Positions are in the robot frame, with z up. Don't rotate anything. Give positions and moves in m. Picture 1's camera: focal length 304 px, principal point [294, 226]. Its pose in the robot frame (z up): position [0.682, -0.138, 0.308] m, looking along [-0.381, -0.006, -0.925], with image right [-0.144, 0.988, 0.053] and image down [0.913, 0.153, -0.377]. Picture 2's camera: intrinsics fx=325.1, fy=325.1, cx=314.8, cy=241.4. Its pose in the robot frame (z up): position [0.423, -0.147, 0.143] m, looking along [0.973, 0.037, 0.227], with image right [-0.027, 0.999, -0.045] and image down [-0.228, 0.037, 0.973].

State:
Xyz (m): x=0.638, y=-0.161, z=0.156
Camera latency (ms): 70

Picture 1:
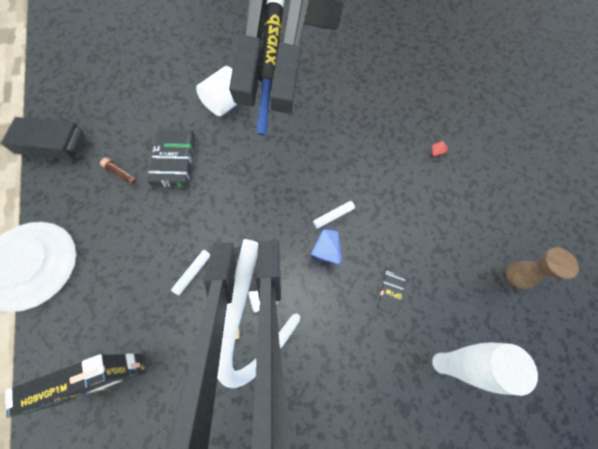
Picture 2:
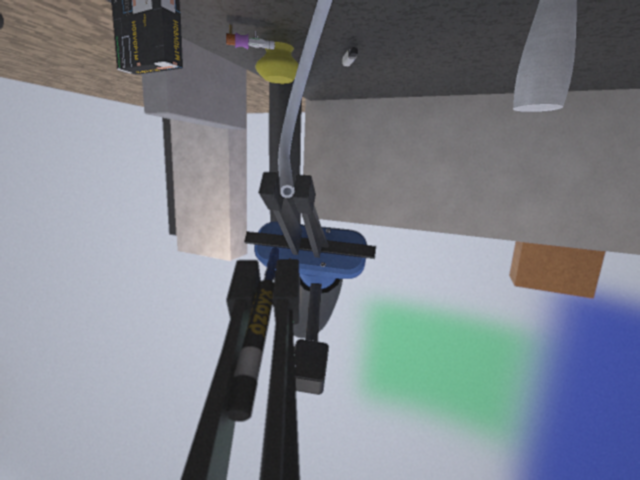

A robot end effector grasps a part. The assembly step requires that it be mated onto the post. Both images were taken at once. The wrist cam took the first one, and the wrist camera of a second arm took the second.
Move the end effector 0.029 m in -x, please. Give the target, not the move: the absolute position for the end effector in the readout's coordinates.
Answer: x=0.609, y=-0.161, z=0.156
